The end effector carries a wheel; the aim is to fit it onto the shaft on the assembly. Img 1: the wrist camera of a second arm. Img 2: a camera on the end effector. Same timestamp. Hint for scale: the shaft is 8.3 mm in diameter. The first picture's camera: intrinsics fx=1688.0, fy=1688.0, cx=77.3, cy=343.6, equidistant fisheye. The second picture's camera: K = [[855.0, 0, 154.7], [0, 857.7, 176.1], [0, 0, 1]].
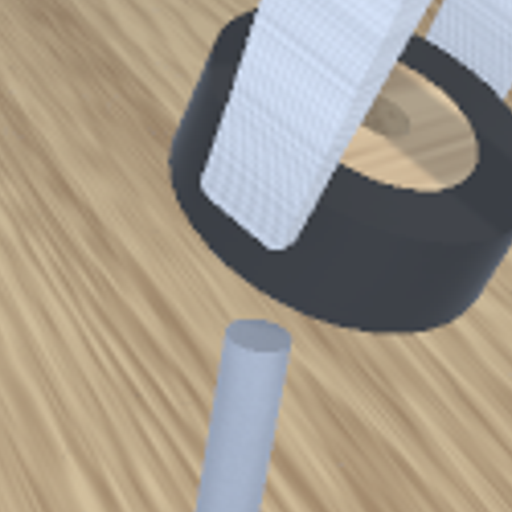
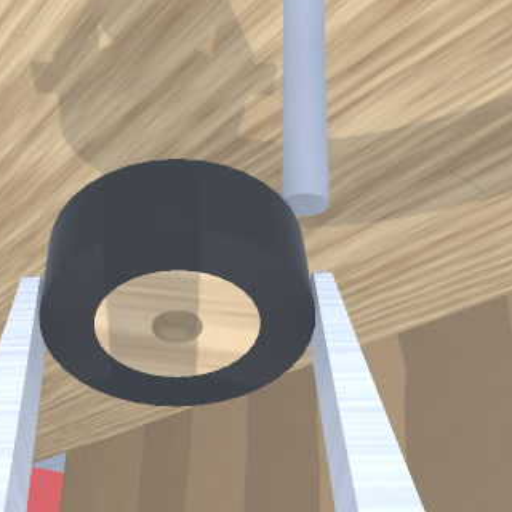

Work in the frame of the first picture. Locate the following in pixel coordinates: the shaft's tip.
x=258, y=335

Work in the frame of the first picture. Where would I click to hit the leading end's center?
x=329, y=209

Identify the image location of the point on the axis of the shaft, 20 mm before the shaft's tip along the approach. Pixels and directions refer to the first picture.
x=283, y=188

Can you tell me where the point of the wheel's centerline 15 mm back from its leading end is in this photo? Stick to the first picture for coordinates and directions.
x=373, y=125

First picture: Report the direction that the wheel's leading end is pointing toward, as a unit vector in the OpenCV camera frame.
[-0.28, 0.66, 0.69]

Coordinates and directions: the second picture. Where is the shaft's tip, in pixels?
x=305, y=204

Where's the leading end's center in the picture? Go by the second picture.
x=175, y=253

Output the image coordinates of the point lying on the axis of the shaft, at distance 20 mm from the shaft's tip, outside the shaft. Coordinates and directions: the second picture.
x=306, y=310

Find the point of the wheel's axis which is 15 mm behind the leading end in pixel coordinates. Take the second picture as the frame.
x=176, y=317

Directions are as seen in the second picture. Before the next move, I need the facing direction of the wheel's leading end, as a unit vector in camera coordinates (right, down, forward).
[0.01, -0.66, 0.75]

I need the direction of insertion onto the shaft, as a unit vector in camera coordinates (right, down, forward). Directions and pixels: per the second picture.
[0.08, -0.86, 0.50]

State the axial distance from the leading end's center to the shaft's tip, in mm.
8.3 mm

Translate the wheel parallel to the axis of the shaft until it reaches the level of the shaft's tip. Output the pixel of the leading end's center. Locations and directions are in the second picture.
x=178, y=212

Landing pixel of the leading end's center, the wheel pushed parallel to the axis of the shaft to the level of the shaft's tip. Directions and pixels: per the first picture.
x=319, y=264

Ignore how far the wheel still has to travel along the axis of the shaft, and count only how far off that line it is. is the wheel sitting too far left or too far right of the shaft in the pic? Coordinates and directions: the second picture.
too far left

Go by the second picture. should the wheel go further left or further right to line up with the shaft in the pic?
further right

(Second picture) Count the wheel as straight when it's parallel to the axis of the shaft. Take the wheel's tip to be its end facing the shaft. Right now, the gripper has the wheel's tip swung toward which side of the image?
Left

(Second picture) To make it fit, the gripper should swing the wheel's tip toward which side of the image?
Right

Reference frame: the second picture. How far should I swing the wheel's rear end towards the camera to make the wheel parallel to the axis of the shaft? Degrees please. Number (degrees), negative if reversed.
-18

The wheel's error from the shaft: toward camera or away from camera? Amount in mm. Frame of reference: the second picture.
Away from camera, 4.8 mm.

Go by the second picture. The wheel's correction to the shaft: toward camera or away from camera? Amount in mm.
Toward camera, 4.8 mm.
